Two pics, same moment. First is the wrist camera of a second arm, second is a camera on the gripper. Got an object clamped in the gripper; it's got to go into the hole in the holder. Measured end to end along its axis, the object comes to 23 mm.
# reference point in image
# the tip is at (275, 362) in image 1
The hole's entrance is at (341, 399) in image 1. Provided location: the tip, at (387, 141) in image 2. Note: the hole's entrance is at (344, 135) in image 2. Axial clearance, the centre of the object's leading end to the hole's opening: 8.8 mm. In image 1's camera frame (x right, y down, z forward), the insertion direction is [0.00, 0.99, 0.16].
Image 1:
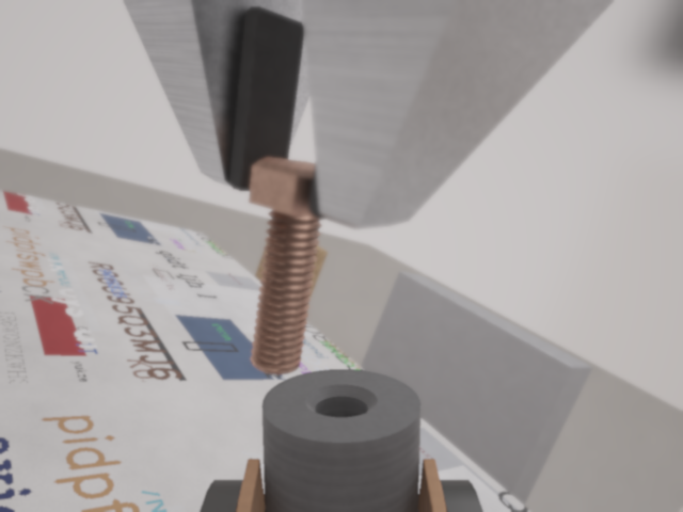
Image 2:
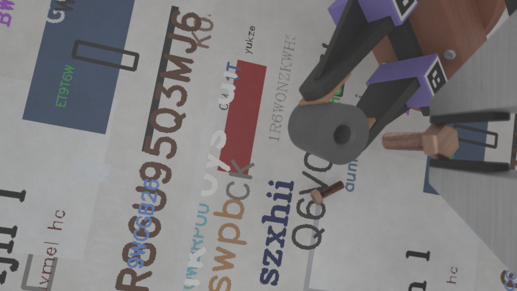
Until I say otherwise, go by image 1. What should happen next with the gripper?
Tilt the object's tail end 9° left and 7° away from the camera, pivoting on its tip. Shift the object 8 mm right and 8 mm away from the camera. Then push it straight in.
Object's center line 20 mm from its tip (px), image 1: (298, 194)
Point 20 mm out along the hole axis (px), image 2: (385, 147)
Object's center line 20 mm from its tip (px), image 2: (438, 141)
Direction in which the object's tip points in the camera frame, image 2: [-0.38, -0.02, 0.93]
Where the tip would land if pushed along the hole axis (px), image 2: (370, 136)
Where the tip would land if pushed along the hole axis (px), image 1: (277, 431)
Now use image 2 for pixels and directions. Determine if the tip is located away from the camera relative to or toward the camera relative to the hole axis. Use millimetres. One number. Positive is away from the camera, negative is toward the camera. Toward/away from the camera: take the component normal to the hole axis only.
11
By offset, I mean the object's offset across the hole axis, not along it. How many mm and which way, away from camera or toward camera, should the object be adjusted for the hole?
11 mm toward the camera.
